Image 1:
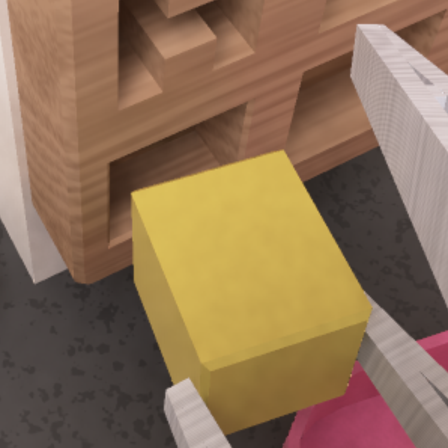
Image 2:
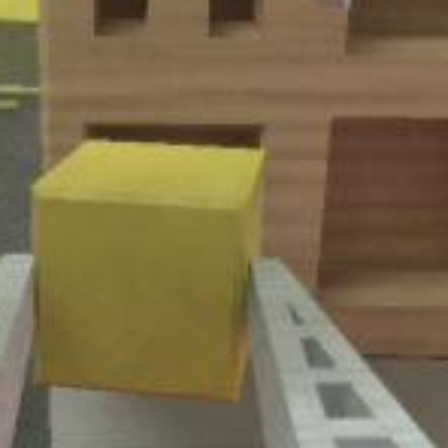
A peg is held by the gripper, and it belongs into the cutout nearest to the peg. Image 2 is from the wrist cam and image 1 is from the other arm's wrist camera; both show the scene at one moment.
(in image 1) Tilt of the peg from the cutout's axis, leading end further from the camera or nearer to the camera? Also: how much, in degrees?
Further, 8 degrees
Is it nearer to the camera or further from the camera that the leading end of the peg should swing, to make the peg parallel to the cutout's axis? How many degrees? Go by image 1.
Nearer, 8 degrees
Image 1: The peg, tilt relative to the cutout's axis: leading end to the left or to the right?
Right
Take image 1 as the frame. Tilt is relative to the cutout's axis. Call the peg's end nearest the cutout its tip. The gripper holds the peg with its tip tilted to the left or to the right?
The tip is tilted to the right.
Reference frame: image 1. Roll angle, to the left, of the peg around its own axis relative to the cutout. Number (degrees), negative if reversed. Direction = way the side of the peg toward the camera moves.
0
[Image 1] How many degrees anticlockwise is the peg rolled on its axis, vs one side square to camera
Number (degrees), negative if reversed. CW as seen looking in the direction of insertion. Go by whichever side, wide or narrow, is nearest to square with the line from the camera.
-16
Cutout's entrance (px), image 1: (178, 176)
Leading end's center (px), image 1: (203, 213)
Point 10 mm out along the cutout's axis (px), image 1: (204, 215)
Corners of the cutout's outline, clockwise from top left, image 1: (112, 164), (250, 103), (235, 186), (112, 244)
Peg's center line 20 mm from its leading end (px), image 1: (243, 299)
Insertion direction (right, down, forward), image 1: [-0.47, -0.70, 0.54]
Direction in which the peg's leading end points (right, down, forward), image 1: [-0.31, -0.70, 0.65]
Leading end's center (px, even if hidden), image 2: (174, 230)
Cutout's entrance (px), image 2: (173, 211)
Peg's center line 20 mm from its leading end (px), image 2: (154, 264)
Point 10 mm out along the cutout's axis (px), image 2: (174, 231)
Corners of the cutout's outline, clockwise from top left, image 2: (88, 127), (262, 130), (252, 289), (90, 287)
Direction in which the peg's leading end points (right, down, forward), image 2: [0.17, -0.34, 0.92]
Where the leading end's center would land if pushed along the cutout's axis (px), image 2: (173, 212)
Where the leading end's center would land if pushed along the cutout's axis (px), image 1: (178, 176)
